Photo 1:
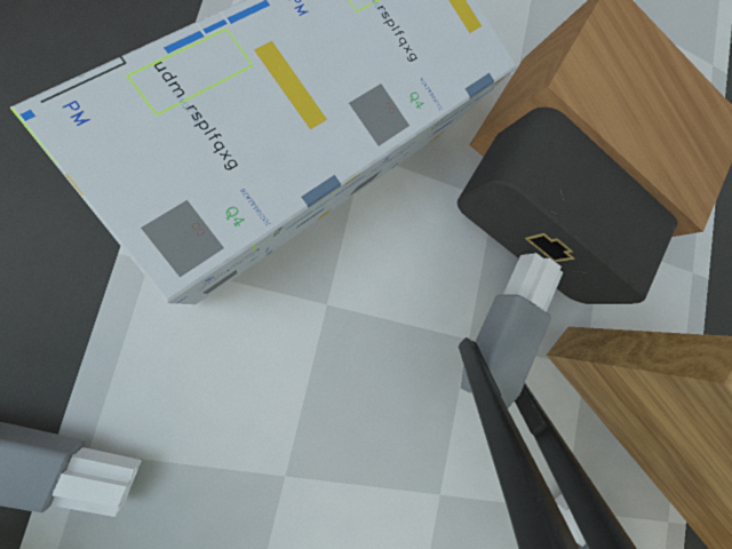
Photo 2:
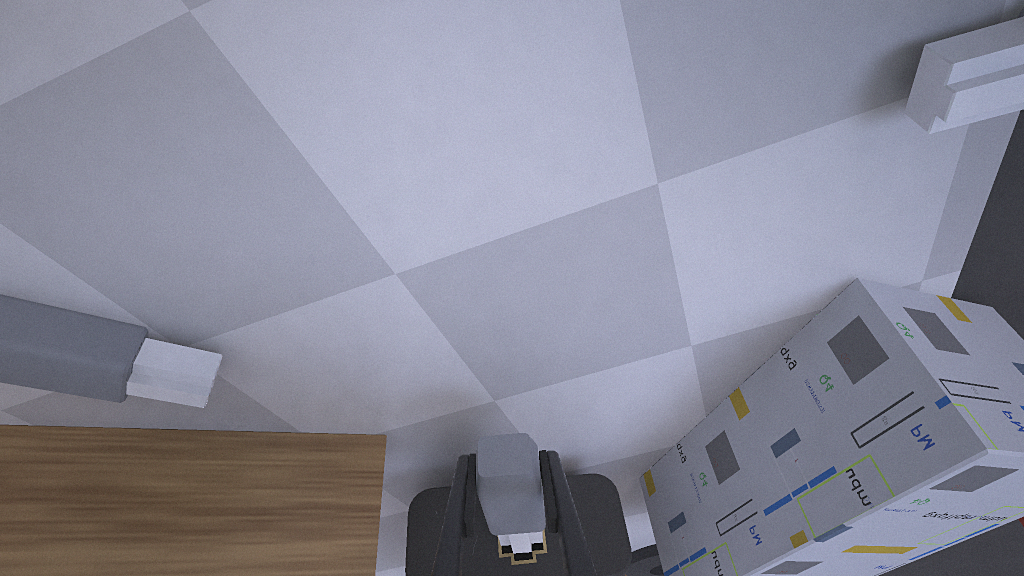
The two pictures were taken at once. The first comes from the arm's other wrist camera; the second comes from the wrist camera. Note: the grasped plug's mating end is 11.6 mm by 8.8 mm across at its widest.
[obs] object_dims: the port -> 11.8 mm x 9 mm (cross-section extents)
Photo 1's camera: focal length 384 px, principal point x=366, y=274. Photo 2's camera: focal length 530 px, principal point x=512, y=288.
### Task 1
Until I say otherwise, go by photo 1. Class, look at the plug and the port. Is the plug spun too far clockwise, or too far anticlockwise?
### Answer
clockwise
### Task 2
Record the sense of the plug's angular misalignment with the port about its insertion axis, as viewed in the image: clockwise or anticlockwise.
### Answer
clockwise
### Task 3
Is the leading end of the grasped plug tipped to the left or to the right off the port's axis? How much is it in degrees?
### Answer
left, 3.3°
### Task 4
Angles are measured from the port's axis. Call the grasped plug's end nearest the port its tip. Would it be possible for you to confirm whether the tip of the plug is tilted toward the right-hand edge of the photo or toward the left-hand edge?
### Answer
It is tilted toward the left-hand edge.
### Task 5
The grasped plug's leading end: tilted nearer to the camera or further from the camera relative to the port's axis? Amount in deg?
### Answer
nearer, 3.1°
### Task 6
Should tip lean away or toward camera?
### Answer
away
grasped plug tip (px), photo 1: x=541, y=263
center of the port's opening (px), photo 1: x=549, y=248
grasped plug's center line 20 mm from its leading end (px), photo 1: x=517, y=319
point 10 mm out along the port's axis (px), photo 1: x=536, y=273
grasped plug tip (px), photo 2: x=521, y=532
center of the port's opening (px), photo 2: x=521, y=539
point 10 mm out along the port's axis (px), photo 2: x=521, y=526
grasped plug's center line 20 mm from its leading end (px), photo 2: x=515, y=503
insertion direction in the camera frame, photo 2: [0.01, 0.69, 0.72]
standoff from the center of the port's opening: 6 mm
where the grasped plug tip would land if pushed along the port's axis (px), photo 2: x=521, y=539
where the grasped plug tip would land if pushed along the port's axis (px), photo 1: x=549, y=248
